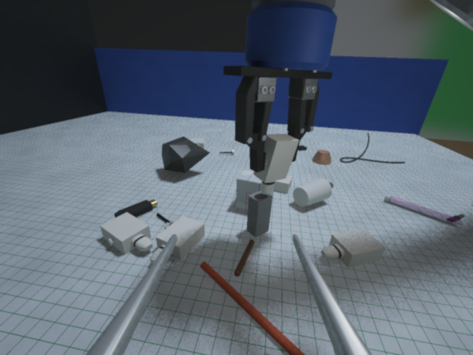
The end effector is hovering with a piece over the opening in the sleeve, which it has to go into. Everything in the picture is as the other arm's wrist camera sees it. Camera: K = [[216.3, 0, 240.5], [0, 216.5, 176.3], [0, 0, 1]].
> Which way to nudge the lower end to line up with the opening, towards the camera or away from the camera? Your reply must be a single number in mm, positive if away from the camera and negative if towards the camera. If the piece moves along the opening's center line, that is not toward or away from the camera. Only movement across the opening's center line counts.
10
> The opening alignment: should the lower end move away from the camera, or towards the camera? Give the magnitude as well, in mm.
10 mm away
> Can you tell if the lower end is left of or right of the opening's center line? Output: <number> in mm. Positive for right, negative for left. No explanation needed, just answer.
4
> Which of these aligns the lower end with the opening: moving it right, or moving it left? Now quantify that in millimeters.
4 mm left
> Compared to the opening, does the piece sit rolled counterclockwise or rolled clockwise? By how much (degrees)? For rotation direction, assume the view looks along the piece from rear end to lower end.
Can't tell exactly from this view: probably between 17° clockwise and 16° counterclockwise. I'd look again from closer, or from another side.
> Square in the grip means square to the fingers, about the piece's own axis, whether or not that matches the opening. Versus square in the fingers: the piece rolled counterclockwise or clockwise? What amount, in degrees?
Can't tell exactly from this view: probably between 11° clockwise and 23° counterclockwise. A closer look or another angle would help.
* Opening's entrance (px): (260,195)
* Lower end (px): (265,192)
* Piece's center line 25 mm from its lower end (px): (271,171)
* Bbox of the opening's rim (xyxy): [254, 192, 267, 199]
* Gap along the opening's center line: 10 mm
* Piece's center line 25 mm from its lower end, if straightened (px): (267,170)
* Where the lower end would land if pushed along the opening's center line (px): (264,200)
